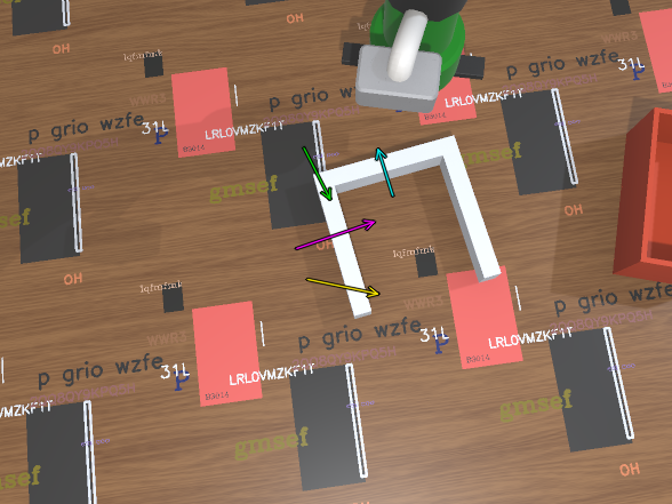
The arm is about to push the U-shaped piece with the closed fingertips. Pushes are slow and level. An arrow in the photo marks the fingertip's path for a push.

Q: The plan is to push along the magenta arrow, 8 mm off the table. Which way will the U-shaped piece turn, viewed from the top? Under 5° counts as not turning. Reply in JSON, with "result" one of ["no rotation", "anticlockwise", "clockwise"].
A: {"result": "no rotation"}
